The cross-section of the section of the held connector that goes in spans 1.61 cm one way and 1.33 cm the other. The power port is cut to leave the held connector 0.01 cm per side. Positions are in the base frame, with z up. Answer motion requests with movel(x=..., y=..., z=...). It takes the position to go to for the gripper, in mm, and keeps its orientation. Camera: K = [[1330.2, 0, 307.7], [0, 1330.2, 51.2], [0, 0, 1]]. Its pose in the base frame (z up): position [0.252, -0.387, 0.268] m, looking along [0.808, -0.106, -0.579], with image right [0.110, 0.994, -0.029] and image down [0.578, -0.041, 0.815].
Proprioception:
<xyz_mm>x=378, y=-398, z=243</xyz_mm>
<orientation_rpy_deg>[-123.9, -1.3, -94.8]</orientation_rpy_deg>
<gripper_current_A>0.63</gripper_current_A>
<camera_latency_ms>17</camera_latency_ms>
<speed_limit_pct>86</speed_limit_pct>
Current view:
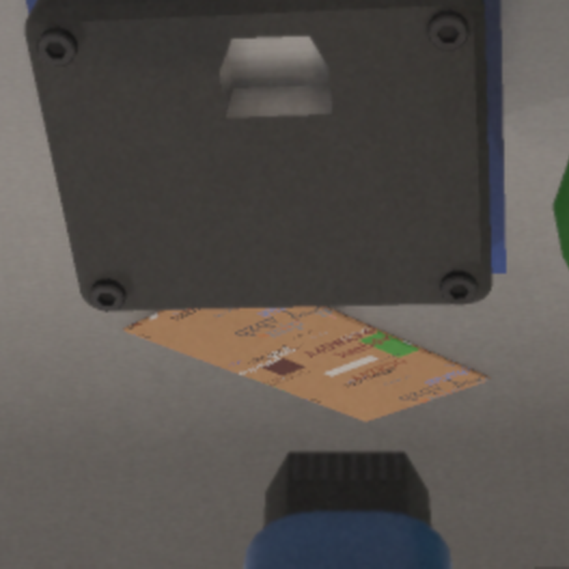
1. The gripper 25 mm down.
movel(x=378, y=-398, z=218)
